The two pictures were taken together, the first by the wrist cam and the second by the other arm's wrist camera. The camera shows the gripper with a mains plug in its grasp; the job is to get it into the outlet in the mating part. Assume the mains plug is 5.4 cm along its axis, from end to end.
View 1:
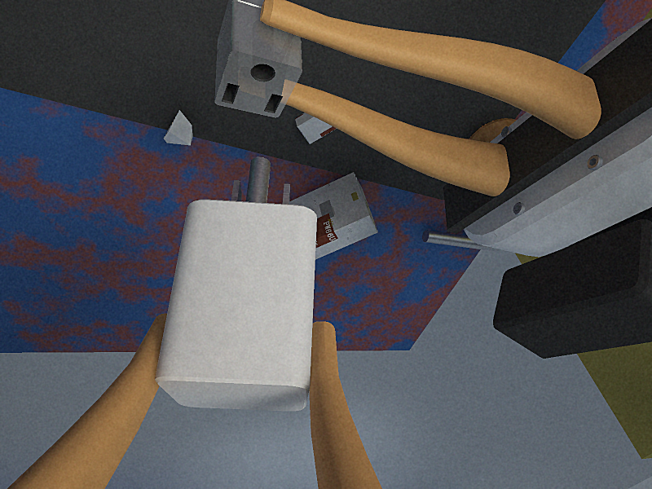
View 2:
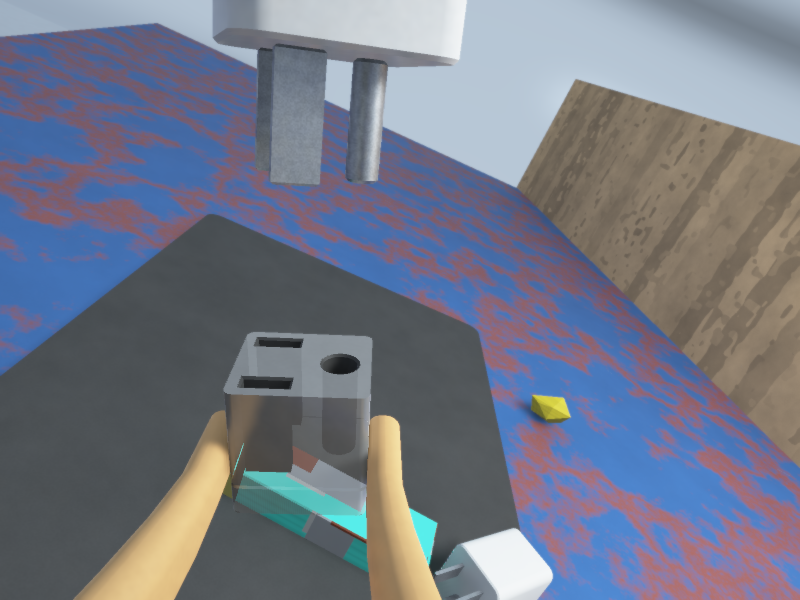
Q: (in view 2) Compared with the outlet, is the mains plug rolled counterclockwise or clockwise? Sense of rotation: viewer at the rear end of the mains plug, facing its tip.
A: counterclockwise
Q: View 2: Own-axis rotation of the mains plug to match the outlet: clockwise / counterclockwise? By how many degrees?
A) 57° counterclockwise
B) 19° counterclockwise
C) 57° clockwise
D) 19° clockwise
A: D
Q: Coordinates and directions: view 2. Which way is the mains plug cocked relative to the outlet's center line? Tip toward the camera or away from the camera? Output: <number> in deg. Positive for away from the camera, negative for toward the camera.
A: -6
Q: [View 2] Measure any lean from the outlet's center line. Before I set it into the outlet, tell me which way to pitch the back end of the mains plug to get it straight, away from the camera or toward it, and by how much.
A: Toward the camera by 6°
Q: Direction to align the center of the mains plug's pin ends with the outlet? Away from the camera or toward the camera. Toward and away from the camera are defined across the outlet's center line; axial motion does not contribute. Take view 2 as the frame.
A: away
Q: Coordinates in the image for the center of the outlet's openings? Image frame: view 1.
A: (256, 87)
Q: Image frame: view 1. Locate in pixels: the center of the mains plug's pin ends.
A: (261, 176)
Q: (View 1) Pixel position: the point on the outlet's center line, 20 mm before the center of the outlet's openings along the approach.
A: (256, 147)
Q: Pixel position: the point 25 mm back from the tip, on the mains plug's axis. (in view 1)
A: (252, 266)
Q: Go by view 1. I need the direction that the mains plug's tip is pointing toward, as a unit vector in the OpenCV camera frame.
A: [0.03, -0.88, 0.47]
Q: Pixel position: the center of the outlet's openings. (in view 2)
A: (304, 362)
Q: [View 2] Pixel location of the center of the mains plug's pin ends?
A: (321, 179)
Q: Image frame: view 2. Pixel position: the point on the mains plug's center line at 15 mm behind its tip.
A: (328, 65)
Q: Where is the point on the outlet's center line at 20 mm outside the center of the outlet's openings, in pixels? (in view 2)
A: (302, 247)
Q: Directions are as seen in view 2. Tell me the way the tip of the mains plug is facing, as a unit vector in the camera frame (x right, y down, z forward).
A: [-0.11, 0.94, 0.32]
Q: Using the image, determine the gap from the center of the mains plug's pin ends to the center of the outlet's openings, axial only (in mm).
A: 30.4 mm
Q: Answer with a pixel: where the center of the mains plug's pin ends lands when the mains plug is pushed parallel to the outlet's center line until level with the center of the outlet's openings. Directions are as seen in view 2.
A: (321, 364)
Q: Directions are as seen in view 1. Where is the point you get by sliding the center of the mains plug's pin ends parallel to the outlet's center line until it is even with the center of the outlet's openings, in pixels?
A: (261, 81)
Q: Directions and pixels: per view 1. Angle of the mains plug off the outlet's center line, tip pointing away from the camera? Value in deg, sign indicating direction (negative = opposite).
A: 4
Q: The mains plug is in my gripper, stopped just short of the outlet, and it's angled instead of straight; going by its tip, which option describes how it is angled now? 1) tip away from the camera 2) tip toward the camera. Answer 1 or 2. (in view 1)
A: 1
